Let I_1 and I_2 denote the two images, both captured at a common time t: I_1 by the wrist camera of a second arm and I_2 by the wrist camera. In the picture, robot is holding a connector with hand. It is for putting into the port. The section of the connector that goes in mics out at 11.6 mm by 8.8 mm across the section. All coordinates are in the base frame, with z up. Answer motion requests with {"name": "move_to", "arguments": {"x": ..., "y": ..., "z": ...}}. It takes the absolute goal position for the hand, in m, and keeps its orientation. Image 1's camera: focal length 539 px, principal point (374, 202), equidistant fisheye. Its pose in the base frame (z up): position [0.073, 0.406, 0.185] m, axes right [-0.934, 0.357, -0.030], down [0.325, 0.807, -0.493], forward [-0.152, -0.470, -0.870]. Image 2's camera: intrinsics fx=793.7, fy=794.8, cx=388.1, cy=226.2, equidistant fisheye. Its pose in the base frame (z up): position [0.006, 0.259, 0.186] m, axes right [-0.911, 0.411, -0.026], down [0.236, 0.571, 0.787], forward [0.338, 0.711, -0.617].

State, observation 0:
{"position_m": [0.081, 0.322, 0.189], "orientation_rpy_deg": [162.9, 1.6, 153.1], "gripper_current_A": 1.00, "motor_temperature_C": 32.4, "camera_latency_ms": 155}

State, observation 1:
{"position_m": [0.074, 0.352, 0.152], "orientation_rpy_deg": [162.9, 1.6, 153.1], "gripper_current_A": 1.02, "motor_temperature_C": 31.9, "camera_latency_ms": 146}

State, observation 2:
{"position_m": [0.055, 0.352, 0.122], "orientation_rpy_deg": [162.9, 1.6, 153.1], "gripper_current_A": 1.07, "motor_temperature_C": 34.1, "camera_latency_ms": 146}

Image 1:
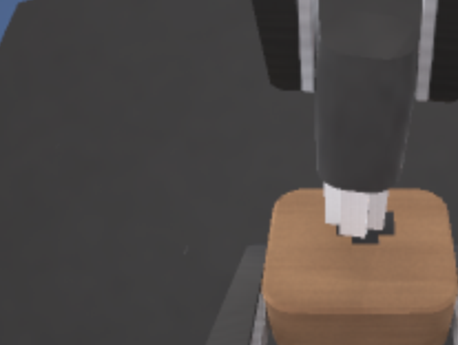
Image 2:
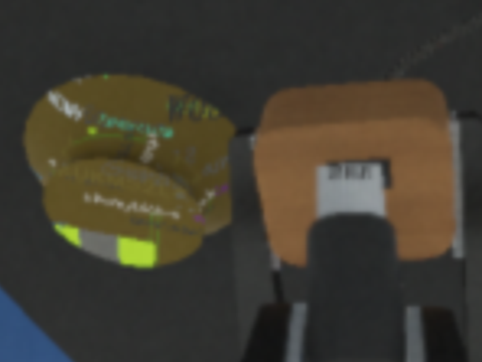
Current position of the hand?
[0.055, 0.352, 0.122]

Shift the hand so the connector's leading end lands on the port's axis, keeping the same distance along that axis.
{"name": "move_to", "arguments": {"x": 0.053, "y": 0.353, "z": 0.122}}
